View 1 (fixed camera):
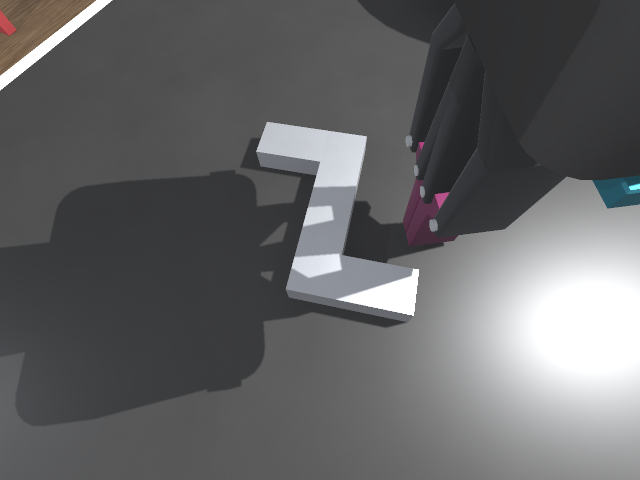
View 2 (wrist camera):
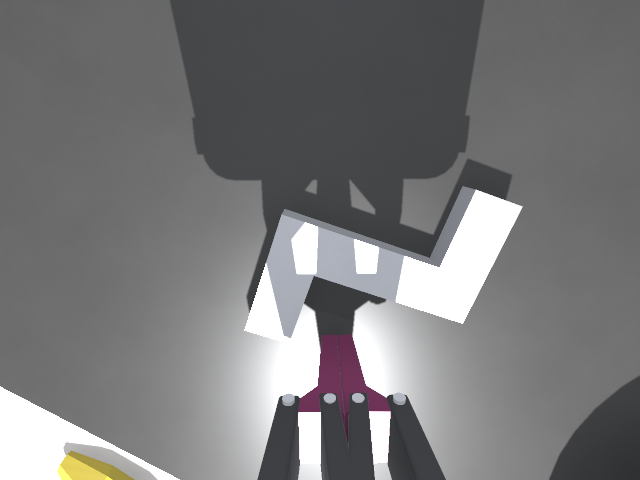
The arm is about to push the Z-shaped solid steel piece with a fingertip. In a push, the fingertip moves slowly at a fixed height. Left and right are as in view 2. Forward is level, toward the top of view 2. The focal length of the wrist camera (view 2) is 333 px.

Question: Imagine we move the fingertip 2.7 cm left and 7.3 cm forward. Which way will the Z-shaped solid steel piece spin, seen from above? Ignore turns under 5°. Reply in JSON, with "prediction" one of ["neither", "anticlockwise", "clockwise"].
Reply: {"prediction": "clockwise"}

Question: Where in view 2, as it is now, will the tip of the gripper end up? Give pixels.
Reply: (279, 214)

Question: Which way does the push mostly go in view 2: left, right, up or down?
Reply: up

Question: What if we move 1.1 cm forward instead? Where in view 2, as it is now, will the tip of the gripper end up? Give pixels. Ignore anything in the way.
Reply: (337, 335)

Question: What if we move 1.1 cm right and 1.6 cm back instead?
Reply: (356, 381)

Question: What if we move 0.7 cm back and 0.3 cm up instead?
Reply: (336, 370)

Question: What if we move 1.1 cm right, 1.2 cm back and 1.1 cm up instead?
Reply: (360, 390)
